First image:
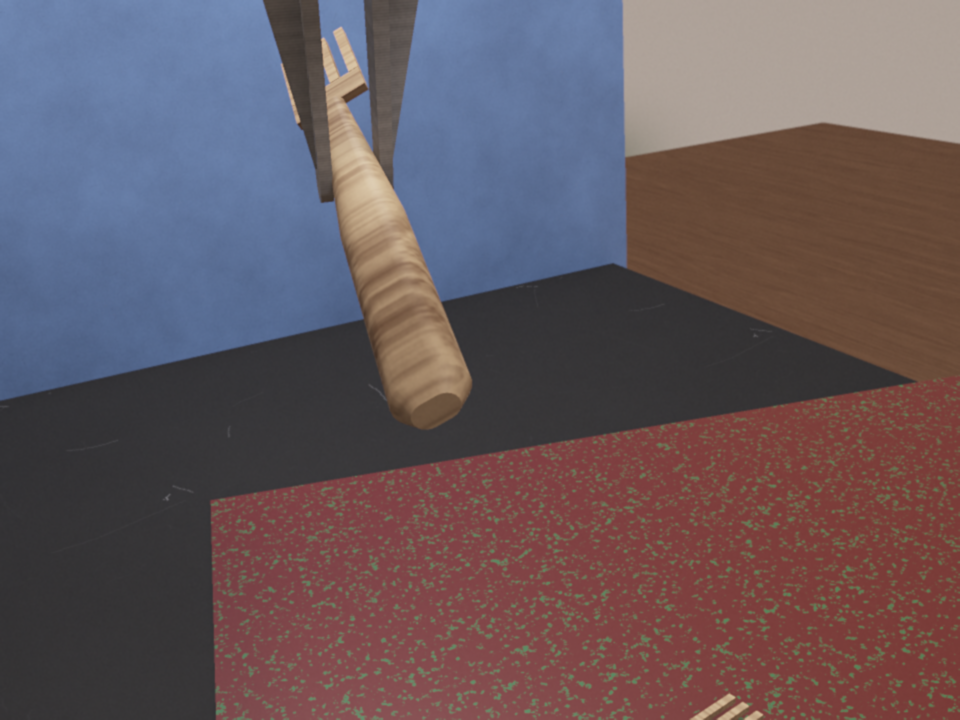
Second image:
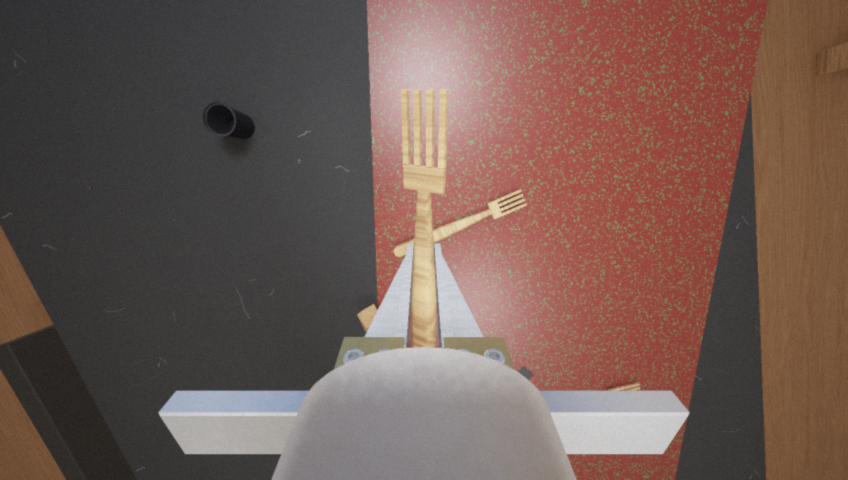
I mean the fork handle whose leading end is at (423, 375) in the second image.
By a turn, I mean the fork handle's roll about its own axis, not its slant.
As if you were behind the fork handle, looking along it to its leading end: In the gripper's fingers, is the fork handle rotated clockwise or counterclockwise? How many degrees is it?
27.6 deg clockwise
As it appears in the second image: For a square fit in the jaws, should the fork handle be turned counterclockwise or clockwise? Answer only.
counterclockwise
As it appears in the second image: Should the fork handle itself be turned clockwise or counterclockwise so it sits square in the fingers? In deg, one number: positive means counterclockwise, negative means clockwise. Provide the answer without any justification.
27.6
